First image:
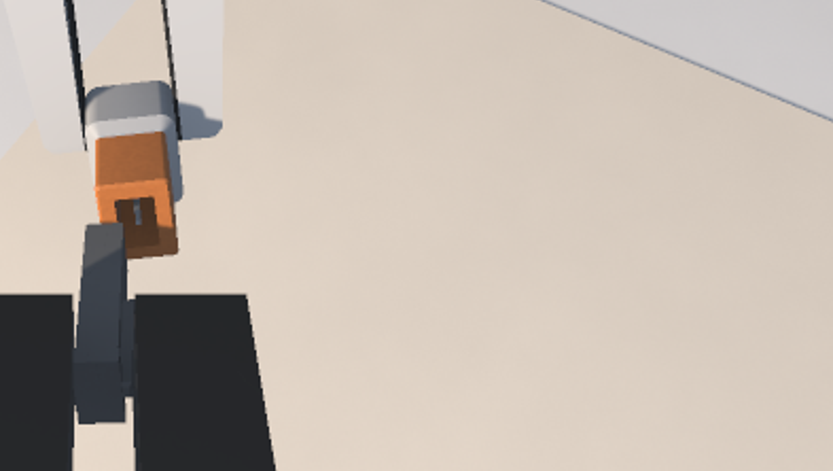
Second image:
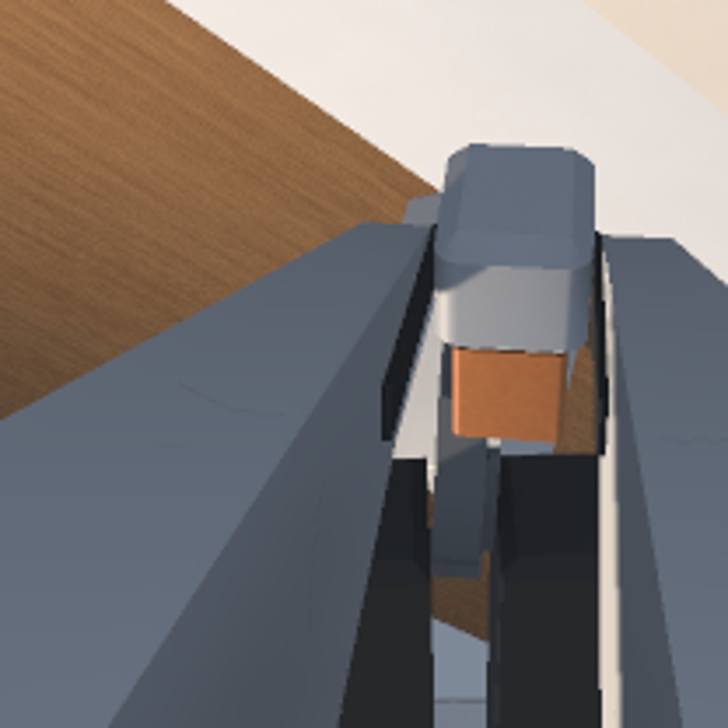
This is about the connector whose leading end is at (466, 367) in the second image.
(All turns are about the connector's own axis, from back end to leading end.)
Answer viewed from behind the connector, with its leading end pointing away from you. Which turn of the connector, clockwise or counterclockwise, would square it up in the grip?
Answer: clockwise

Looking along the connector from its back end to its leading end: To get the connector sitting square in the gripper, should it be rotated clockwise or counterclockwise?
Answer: clockwise

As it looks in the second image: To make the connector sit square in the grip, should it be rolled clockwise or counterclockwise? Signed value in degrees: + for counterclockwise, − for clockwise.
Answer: 5.0
